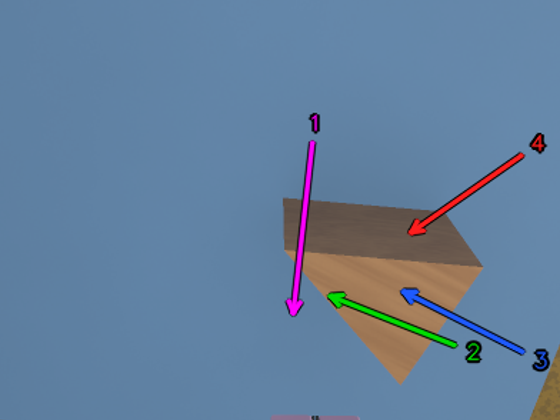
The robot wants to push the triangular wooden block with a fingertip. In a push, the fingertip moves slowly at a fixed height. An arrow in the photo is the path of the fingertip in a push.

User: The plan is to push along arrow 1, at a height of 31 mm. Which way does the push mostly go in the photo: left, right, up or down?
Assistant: down

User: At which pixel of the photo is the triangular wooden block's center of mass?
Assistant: [378, 269]

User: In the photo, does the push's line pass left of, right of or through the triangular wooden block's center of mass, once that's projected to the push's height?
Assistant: Left of it

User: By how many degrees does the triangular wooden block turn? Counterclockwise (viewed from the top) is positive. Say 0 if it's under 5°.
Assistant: 59
